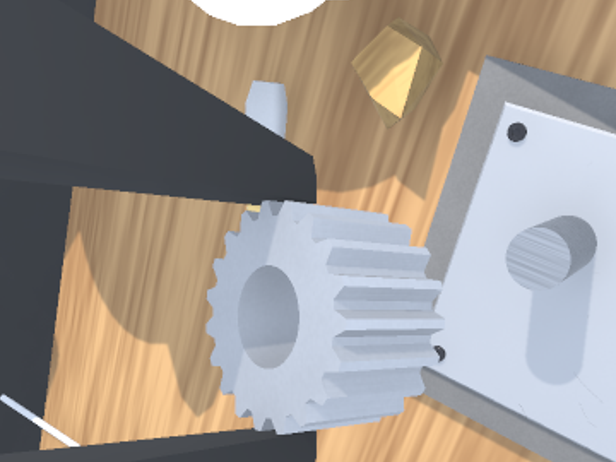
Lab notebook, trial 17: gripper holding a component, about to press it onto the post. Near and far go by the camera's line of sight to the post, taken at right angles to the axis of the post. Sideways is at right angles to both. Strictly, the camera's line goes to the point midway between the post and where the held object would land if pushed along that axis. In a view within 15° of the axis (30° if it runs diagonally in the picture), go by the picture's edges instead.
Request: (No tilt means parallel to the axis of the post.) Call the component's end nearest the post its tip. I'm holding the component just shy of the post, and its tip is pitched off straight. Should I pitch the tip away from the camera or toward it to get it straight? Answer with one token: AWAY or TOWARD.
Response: AWAY
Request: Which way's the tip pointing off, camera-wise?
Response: Toward the camera.
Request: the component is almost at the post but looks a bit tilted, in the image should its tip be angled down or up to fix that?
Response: its tip should be angled up.
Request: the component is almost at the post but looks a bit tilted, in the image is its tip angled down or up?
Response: its tip is angled down.
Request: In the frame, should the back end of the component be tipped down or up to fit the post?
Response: down
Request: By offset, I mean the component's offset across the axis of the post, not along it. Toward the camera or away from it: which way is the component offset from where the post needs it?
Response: Away
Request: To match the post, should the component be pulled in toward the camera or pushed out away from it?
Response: Pulled in
